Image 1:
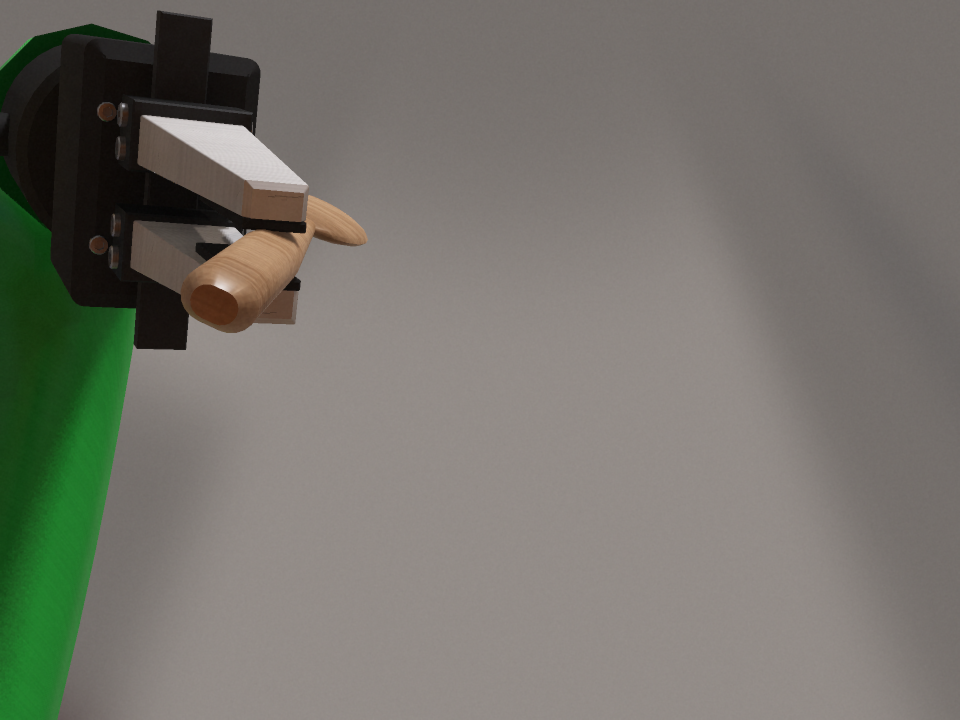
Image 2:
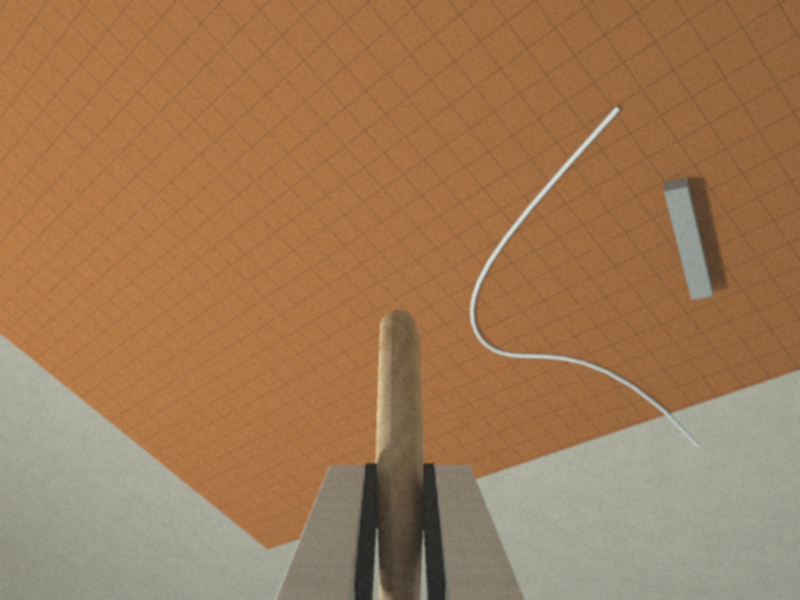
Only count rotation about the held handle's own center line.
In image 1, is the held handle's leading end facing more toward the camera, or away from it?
Toward

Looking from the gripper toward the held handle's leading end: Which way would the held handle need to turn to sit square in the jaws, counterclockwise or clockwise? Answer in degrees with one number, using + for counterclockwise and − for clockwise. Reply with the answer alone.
-19

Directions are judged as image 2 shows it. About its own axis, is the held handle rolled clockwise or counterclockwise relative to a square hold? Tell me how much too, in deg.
Counterclockwise, 19°

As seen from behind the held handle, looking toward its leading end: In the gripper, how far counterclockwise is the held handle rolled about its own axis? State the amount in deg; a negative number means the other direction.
19
